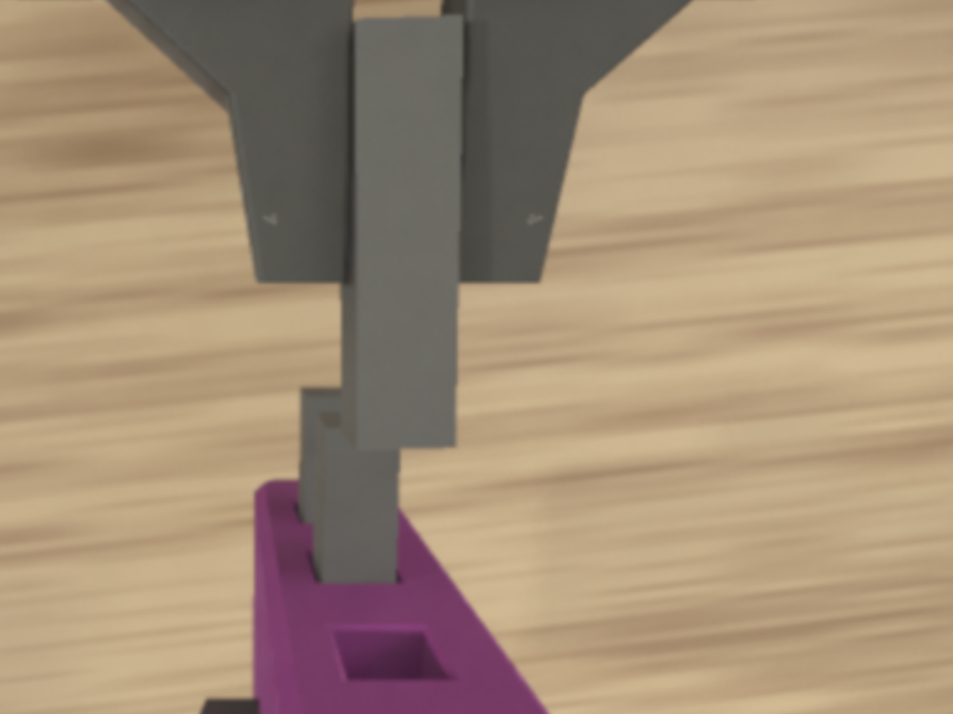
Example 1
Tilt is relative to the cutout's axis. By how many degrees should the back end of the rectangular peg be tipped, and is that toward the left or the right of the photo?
2°, toward the right.

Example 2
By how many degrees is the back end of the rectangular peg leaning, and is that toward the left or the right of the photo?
2°, toward the left.

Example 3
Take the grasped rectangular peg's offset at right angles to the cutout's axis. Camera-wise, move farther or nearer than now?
Nearer
